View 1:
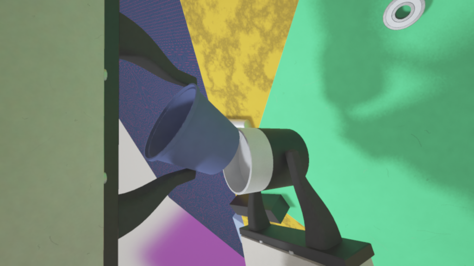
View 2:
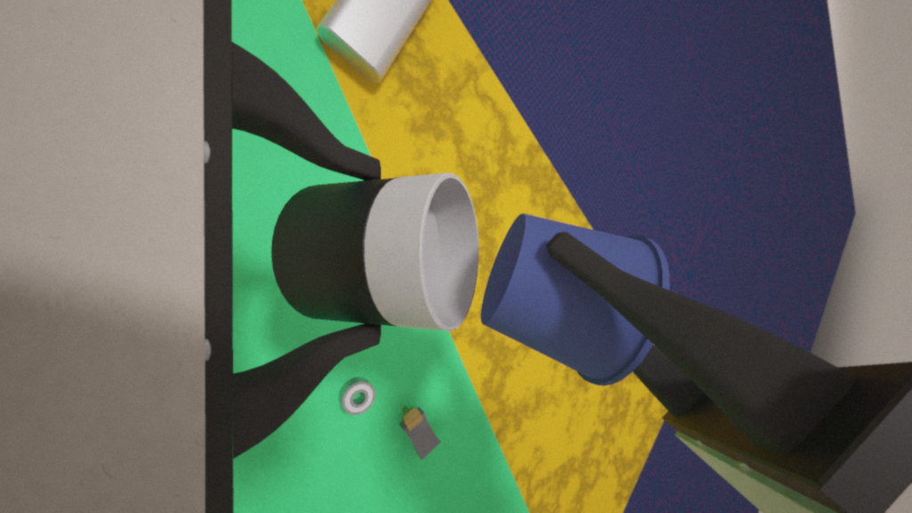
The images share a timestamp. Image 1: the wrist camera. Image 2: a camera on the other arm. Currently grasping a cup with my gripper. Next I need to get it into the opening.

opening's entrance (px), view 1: (234, 160)
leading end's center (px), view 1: (219, 148)
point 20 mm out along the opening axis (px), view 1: (208, 162)
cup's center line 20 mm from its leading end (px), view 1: (196, 135)
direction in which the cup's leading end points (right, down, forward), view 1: [0.67, 0.47, 0.57]
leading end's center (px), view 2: (501, 268)
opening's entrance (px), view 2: (456, 252)
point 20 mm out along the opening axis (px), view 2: (519, 252)
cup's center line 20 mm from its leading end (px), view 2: (558, 289)
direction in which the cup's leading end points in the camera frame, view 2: [-0.94, -0.34, -0.05]
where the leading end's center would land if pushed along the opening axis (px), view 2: (464, 267)
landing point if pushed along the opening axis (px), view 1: (235, 147)
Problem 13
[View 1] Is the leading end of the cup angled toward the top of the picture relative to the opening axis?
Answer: no
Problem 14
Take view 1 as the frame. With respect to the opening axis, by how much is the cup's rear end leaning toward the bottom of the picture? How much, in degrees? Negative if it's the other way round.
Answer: -26
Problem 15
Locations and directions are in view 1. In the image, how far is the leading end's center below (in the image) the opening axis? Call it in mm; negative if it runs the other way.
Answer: -9.1
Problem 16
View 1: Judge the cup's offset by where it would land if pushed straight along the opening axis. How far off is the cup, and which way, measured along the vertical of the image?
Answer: 9.1 mm toward the top
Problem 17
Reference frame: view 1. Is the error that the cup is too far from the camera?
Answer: No
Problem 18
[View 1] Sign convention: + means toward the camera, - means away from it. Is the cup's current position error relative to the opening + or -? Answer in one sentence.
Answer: The error is +.
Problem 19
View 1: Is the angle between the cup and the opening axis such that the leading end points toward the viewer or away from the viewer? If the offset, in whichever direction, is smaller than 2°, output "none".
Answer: away
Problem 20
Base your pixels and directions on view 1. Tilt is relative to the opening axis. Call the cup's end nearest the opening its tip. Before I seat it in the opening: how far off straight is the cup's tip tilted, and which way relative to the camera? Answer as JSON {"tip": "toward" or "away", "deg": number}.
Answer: {"tip": "away", "deg": 17}
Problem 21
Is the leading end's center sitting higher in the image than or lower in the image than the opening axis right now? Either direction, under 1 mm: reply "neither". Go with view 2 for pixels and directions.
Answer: lower
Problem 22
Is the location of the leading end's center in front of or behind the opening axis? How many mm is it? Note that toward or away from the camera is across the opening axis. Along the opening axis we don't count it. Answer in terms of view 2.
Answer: 8.4 mm behind
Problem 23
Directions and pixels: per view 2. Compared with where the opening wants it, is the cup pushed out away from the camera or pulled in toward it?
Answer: Pushed out
